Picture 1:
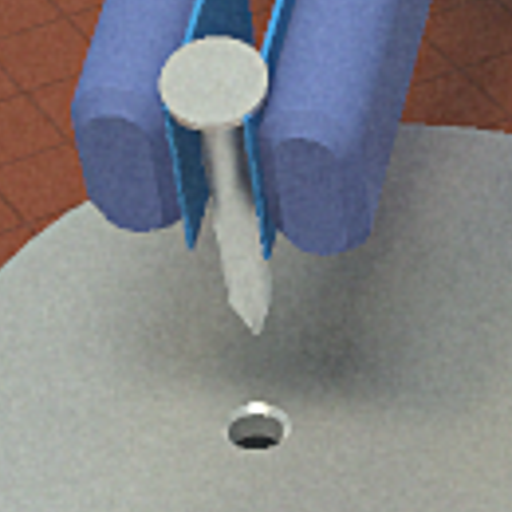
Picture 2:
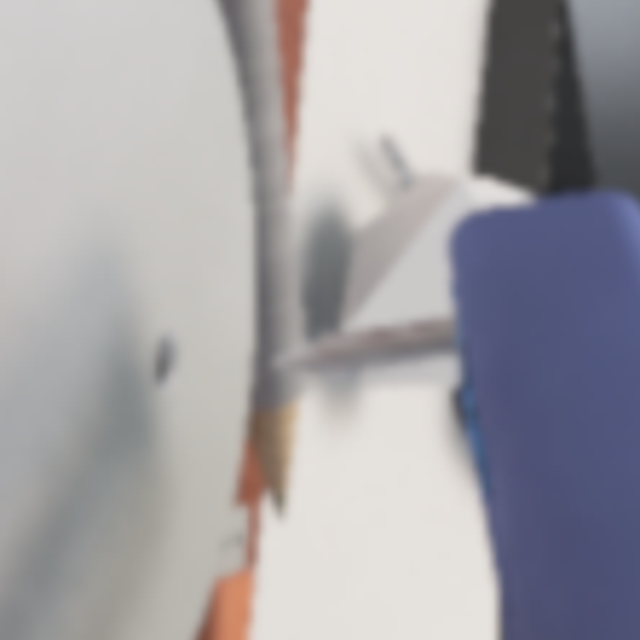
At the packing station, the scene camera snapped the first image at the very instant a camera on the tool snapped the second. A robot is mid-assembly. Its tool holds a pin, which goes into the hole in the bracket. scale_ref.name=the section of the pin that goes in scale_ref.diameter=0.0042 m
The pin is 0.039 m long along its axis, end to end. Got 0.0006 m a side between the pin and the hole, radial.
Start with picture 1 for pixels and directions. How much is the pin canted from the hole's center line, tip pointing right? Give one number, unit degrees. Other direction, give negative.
4.2

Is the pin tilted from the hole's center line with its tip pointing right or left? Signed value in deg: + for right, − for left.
4.2

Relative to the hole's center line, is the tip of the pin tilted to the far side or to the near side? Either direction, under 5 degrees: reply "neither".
far side

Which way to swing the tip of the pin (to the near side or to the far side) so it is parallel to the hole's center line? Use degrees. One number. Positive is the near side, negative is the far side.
17.9

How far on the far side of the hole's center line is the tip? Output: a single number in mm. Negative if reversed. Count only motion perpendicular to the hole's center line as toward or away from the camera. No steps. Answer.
0

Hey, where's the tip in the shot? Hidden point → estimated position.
(256, 331)

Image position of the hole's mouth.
(256, 426)

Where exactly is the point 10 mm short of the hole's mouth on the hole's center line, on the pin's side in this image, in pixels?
(252, 343)

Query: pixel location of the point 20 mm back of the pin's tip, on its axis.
(235, 206)

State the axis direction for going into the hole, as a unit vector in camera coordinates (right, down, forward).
[0.03, 0.80, 0.60]

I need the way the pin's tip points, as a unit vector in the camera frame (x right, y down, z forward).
[0.09, 0.57, 0.82]

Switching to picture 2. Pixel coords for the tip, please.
(273, 363)

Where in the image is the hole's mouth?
(167, 361)

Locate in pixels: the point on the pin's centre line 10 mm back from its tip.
(371, 348)

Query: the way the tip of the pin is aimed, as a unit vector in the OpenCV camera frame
[-0.99, 0.15, 0.03]

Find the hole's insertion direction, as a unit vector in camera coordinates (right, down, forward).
[-0.95, -0.02, 0.30]

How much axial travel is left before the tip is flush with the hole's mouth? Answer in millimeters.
11 mm

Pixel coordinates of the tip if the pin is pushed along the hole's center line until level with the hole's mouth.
(166, 358)

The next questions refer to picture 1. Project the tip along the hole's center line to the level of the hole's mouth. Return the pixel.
(260, 427)

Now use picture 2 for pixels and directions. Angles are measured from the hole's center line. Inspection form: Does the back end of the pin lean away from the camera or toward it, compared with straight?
The back end leans 14.4° away from the camera.

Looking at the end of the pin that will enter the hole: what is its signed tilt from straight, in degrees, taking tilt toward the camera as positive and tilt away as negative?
14.4°
